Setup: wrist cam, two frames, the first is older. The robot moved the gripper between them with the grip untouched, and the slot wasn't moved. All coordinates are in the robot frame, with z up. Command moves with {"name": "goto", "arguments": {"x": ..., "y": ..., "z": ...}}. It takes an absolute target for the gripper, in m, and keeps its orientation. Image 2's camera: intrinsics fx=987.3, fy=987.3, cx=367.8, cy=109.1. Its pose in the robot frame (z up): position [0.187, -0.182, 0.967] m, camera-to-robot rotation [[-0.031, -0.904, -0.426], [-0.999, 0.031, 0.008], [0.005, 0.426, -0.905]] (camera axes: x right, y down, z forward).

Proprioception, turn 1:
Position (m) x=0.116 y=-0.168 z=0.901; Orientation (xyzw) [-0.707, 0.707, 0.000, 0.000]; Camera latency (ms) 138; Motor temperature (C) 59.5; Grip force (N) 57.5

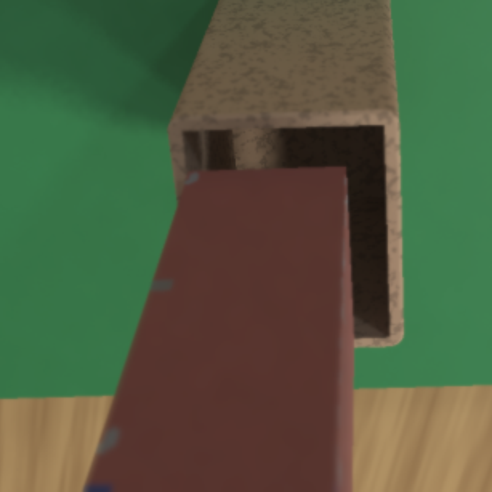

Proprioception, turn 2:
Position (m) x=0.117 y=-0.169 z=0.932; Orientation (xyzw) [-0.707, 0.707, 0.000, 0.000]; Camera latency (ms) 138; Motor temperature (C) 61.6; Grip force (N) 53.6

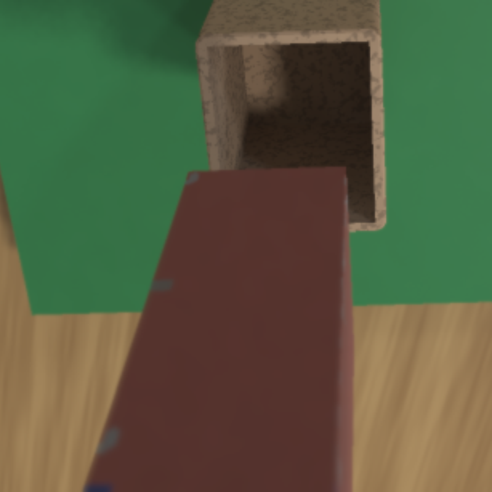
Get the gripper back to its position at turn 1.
{"name": "goto", "arguments": {"x": 0.116, "y": -0.168, "z": 0.901}}
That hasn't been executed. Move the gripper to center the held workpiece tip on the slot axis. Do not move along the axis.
{"name": "goto", "arguments": {"x": 0.117, "y": -0.169, "z": 0.932}}
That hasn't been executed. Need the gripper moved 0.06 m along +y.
{"name": "goto", "arguments": {"x": 0.117, "y": -0.109, "z": 0.932}}
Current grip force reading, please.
53.6 N
